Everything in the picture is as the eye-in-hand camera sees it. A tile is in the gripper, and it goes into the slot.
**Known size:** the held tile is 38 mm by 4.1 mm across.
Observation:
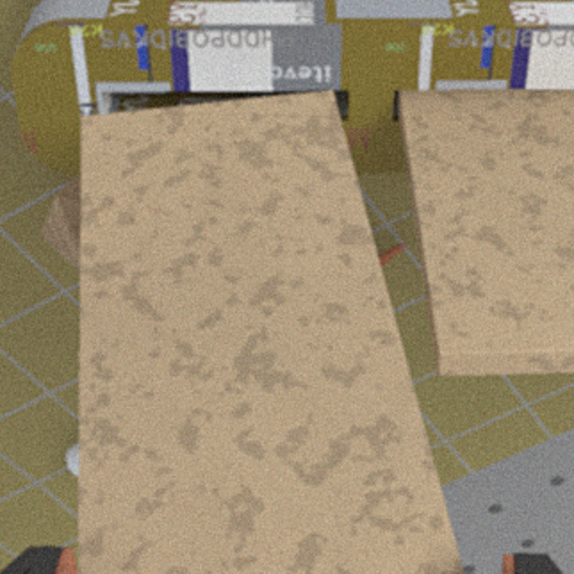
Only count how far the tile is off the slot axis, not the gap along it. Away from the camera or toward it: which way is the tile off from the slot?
toward

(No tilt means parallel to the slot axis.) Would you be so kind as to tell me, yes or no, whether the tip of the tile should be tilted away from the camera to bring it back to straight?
Yes

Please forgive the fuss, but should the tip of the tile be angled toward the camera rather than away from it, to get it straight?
No

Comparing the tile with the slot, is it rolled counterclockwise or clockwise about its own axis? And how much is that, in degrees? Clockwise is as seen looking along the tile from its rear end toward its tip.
Counterclockwise, 1.3°

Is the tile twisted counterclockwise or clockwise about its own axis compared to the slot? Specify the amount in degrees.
Counterclockwise, 1.3°

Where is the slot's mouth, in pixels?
x=227, y=106

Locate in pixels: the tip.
x=210, y=112

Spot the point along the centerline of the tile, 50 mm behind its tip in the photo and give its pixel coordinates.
x=245, y=377

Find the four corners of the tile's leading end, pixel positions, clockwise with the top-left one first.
x=81, y=115, x=332, y=89, x=332, y=109, x=85, y=136

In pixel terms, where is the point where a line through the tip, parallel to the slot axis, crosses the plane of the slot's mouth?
x=214, y=76
